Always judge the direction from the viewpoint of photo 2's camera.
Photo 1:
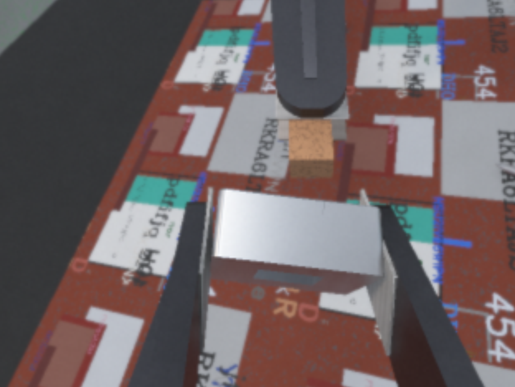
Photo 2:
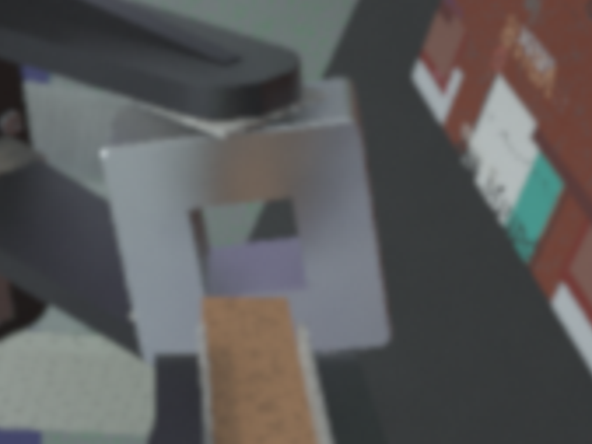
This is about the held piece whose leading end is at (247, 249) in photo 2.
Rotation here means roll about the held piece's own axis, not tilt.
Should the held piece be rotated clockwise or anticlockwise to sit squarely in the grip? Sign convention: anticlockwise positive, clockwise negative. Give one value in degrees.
-3.8
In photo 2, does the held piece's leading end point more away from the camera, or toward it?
toward
